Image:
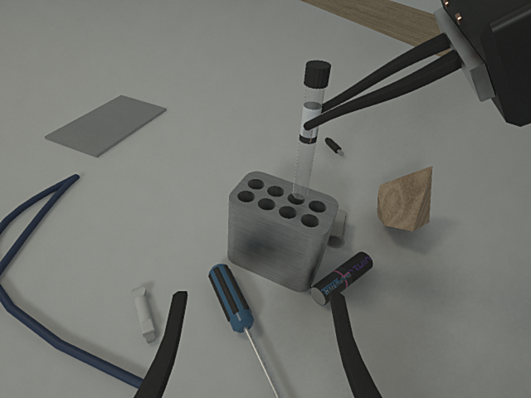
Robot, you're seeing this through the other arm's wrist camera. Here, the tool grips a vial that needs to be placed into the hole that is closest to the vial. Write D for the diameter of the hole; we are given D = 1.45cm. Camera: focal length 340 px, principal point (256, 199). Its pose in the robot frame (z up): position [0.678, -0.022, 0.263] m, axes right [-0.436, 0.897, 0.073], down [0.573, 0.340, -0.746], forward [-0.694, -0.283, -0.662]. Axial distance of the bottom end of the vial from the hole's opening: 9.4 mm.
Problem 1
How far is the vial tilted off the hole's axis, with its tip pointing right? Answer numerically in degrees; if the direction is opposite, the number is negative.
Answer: 3

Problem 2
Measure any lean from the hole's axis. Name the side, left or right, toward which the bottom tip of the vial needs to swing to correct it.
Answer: left

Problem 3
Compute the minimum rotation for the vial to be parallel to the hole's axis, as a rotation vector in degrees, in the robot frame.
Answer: [-3, 0, 0]

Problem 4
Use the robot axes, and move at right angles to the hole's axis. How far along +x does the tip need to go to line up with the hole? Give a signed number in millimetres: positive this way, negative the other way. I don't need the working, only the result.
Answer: -4.9

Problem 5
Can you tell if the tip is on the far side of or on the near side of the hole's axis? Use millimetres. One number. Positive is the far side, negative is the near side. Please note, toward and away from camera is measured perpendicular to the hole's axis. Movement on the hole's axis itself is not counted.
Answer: -5.5

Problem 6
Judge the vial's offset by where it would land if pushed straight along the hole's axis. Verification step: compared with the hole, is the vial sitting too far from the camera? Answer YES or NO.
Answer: NO

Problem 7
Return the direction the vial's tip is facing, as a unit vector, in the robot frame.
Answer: [-0.01, 0.05, -1.00]

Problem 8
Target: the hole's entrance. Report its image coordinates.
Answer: (296, 198)

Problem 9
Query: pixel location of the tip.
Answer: (299, 194)

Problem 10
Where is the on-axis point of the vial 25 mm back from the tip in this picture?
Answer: (303, 169)

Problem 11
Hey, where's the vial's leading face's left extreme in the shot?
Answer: (293, 193)

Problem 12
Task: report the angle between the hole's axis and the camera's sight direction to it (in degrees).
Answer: 50

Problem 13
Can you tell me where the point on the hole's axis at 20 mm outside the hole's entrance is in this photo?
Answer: (300, 179)

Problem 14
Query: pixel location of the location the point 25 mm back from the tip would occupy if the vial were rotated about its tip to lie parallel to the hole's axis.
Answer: (305, 169)

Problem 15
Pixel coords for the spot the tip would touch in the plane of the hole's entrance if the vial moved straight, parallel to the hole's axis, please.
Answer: (298, 203)
